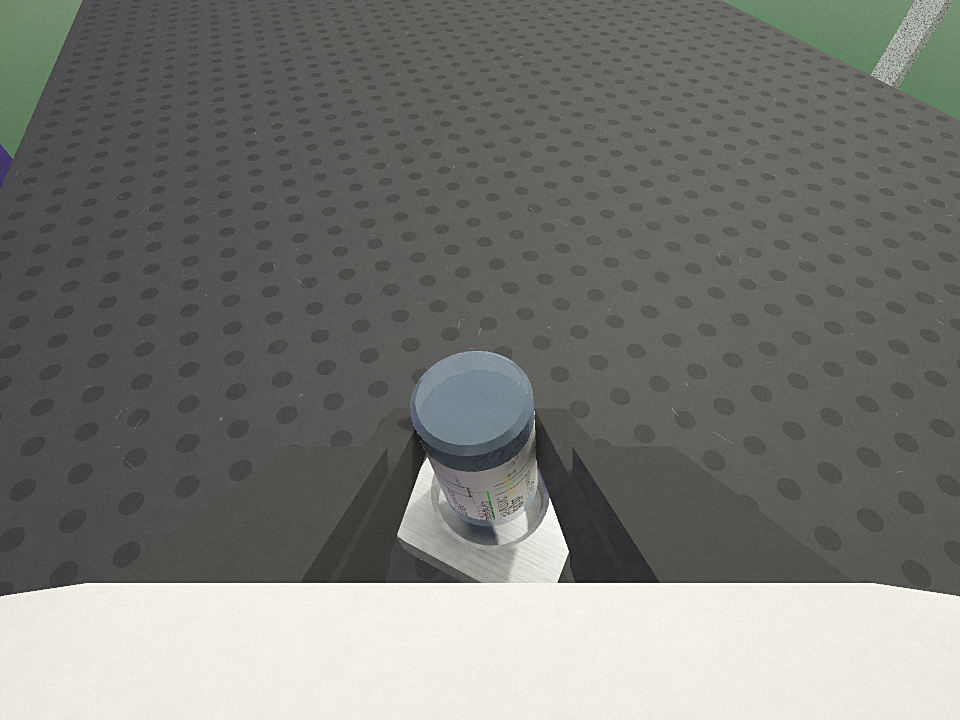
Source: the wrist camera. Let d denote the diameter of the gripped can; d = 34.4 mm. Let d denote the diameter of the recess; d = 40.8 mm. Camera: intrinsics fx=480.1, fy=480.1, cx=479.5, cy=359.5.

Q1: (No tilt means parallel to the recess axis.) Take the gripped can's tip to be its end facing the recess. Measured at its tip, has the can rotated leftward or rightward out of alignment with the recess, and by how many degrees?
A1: Rightward, 6.7°
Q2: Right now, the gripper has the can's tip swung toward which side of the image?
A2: Right
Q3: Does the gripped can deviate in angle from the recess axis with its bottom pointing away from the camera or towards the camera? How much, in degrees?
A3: 0.0°
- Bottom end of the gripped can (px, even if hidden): (490, 481)
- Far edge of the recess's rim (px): (492, 440)
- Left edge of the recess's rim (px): (436, 485)
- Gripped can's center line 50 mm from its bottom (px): (473, 408)
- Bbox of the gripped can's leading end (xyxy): [450, 444, 532, 522]
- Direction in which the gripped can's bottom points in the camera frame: [0.12, 0.61, 0.78]
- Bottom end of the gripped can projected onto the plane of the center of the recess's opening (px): (490, 488)
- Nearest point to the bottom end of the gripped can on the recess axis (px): (490, 481)
